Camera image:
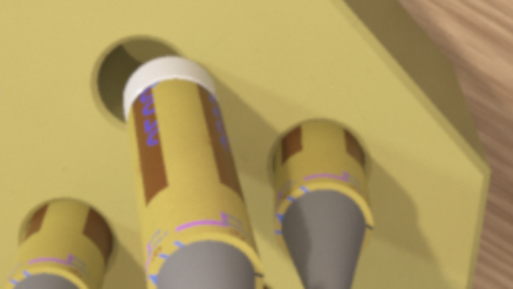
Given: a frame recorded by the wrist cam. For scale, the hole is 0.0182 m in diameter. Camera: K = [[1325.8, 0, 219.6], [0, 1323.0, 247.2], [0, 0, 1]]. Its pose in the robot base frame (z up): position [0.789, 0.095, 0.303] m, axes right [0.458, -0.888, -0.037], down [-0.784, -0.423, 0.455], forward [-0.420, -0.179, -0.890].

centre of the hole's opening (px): [143, 86]
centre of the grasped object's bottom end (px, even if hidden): [169, 97]
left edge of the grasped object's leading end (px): [129, 90]
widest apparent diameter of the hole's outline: 95 px
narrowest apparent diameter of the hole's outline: 89 px
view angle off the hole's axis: 20.8°
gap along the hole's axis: 2 mm
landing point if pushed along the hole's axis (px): [170, 94]
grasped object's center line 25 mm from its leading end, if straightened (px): [159, 148]
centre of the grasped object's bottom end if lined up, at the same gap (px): [143, 89]
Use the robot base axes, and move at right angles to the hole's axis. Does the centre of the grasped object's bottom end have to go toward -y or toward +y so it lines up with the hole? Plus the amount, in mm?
+y, 5 mm
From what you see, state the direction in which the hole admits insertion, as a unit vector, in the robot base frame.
[0.00, 0.00, -1.00]
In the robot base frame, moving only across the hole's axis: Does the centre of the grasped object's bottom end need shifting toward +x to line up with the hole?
no
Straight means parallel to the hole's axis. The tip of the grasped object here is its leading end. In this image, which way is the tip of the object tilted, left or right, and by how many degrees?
Left, 9.8 degrees
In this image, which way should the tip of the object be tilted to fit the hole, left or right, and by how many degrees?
Right, 9.8 degrees
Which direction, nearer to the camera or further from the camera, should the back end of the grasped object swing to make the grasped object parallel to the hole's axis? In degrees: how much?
nearer, 3.0°
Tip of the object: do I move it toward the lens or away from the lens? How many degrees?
Away from the lens, 3.0°
